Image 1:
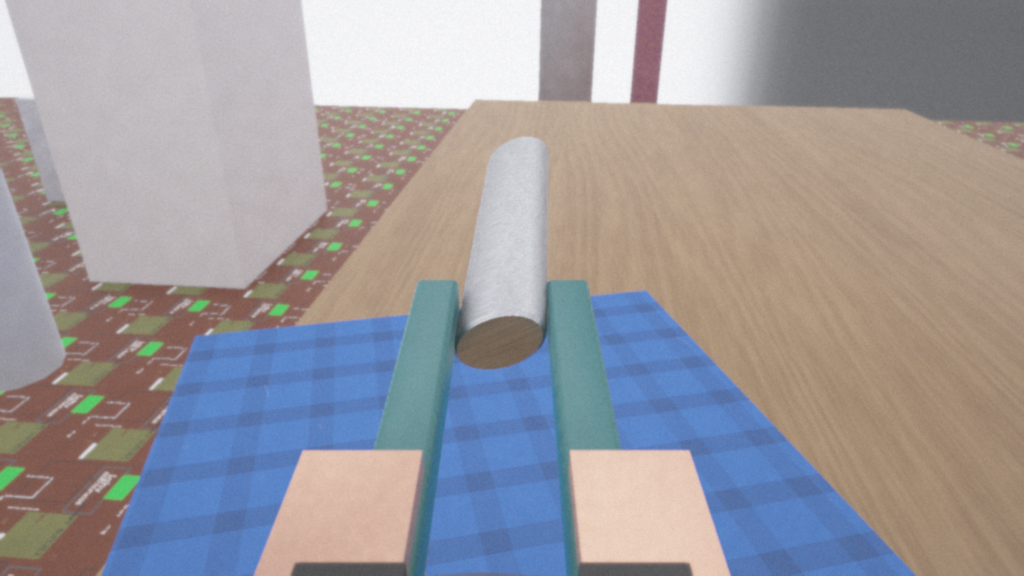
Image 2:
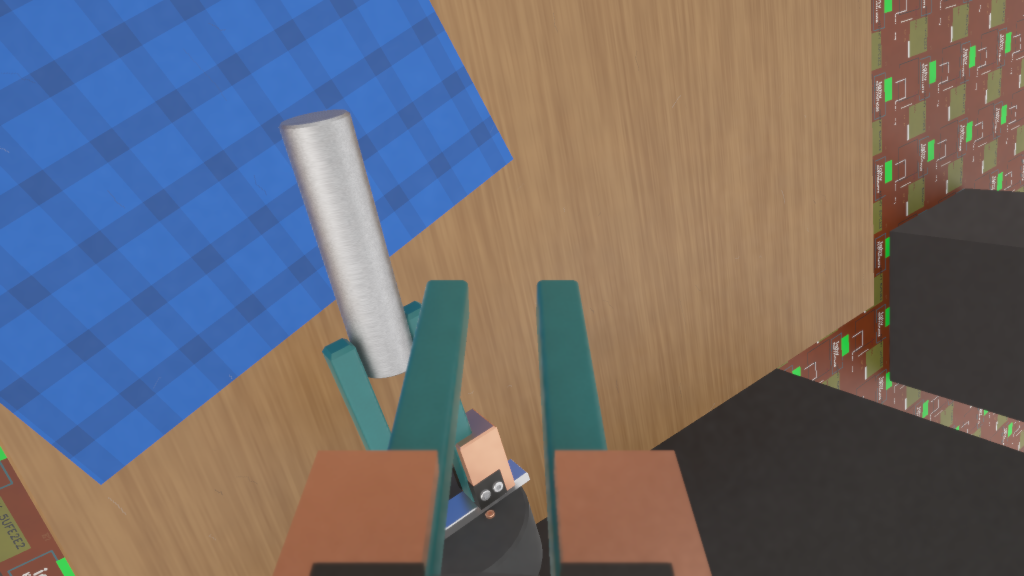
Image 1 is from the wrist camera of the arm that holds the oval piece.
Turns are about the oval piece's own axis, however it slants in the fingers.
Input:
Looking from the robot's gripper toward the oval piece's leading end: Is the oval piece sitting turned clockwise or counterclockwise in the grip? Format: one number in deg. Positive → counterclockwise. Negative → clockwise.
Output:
+30
